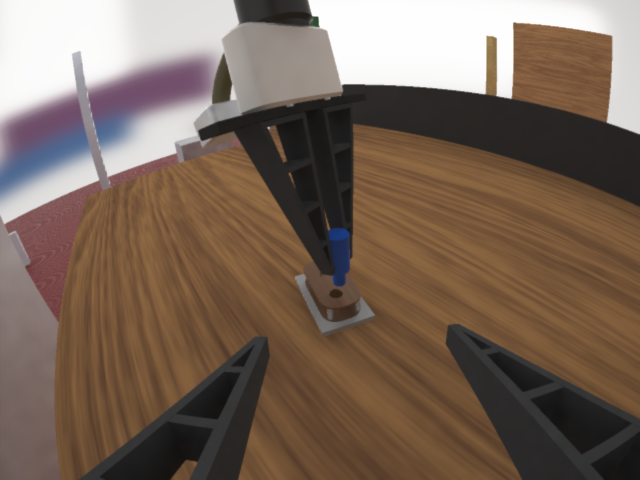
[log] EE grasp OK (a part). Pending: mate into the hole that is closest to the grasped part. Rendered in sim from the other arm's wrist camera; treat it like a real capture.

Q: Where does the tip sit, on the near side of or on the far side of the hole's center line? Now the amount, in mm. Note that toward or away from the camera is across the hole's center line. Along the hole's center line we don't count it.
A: Far side, 1.0 mm

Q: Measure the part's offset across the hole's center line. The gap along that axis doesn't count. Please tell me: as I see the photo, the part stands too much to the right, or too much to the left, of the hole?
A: Too much to the right

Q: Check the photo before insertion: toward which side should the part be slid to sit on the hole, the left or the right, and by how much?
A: The left, 2.9 mm

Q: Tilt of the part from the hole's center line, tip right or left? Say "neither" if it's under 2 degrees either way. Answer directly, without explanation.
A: neither
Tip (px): (339, 282)
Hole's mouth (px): (336, 293)
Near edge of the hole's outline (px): (336, 297)
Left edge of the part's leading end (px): (333, 282)
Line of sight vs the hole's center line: 48.5 degrees
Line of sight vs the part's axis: 50.5 degrees
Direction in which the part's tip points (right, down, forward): [0.07, 0.85, 0.52]
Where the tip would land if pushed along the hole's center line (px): (339, 292)
